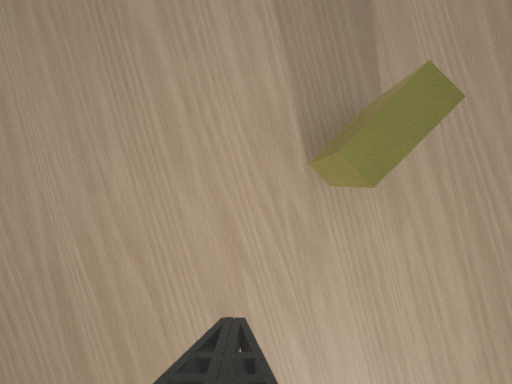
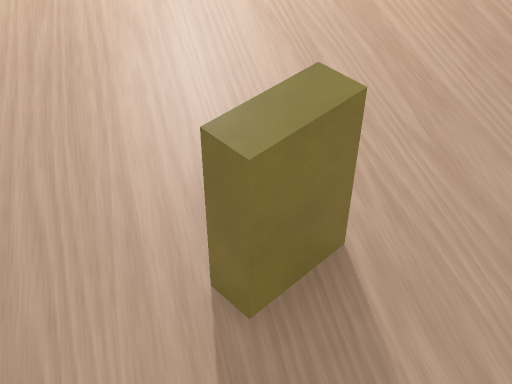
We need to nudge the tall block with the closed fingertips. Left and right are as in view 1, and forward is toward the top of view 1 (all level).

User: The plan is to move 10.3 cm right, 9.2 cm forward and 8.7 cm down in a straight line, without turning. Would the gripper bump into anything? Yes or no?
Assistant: Yes
